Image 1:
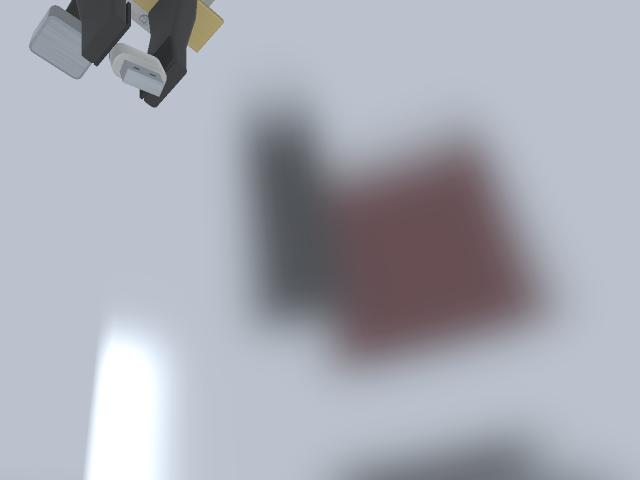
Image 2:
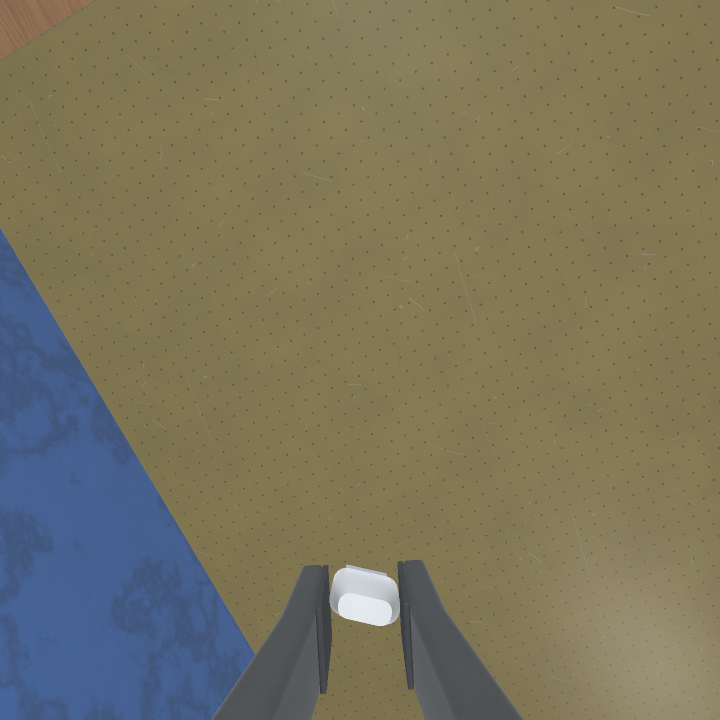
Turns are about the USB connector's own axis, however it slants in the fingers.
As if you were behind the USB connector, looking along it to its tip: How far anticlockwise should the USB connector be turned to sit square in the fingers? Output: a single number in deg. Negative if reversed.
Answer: 15

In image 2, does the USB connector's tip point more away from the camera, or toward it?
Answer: away

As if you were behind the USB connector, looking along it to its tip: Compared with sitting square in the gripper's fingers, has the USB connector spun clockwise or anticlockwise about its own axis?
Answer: clockwise
